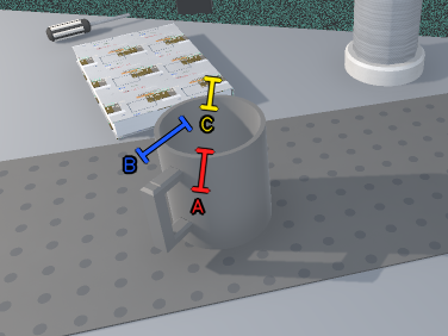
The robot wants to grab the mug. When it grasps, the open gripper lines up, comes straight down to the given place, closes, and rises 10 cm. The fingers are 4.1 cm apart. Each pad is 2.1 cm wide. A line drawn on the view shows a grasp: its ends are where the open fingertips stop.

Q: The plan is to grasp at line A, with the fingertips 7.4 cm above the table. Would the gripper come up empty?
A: No
